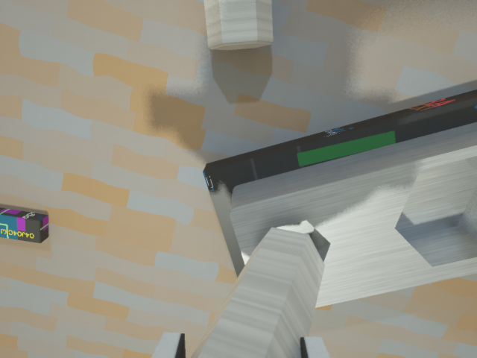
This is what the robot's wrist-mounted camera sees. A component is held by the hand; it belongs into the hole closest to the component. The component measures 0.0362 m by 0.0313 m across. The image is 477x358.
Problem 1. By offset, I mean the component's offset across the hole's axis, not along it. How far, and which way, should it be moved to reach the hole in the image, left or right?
4 mm right

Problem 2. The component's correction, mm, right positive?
4 mm

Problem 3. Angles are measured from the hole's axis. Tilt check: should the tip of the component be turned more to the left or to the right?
left

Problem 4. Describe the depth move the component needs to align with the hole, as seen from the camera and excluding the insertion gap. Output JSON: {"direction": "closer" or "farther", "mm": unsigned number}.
{"direction": "farther", "mm": 4}

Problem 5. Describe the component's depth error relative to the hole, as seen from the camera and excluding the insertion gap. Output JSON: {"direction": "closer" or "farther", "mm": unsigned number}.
{"direction": "closer", "mm": 4}

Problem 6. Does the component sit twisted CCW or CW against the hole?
It sits twisted 17° CW.
